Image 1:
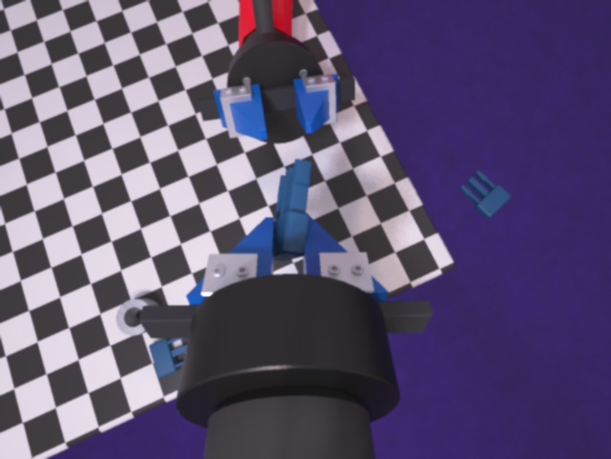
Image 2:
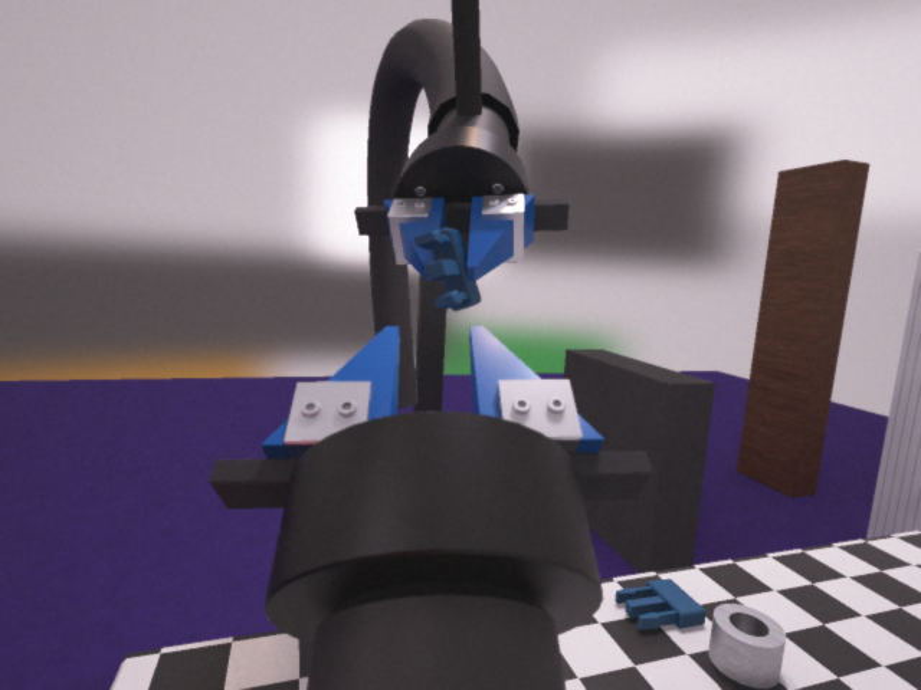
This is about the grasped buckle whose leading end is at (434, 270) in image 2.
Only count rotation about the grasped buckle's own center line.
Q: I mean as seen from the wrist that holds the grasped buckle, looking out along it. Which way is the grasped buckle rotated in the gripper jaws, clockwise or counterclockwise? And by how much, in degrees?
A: clockwise, 17°
